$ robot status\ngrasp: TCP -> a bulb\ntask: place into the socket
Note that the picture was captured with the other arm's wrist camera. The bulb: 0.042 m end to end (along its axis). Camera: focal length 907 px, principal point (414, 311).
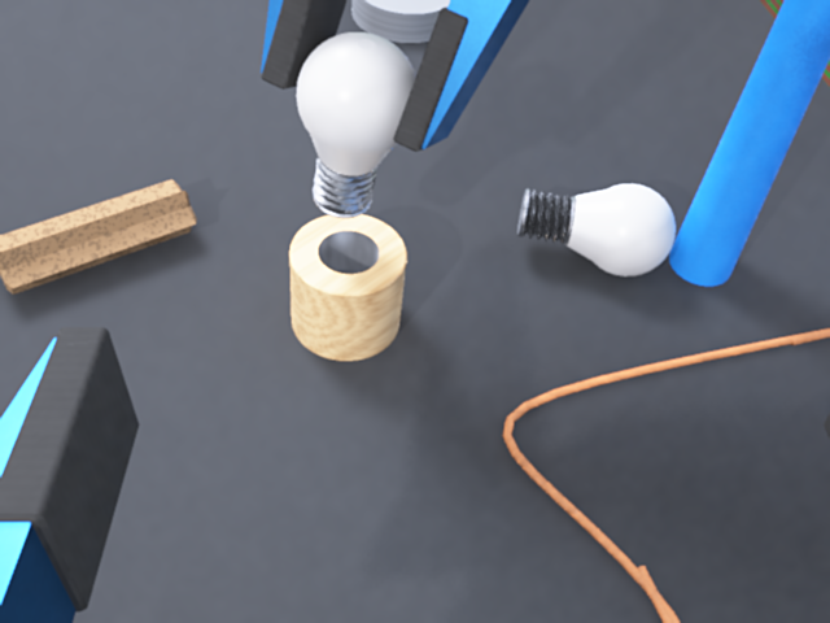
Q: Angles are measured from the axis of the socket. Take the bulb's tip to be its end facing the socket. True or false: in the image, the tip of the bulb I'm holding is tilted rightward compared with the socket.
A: False
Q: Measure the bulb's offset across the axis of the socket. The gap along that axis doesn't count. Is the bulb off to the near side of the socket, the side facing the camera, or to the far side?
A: far
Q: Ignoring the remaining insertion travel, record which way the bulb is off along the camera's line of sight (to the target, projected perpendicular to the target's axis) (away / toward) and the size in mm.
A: Away, 3.0 mm
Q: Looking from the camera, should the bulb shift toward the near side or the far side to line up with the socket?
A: Near side
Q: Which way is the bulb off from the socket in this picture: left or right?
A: left
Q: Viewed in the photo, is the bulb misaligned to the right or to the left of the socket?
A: Left
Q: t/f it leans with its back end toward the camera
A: true
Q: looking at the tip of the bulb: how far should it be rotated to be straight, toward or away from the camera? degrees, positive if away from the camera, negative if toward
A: -2°
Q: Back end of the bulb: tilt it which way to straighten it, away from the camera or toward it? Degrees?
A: Away from the camera, 2°
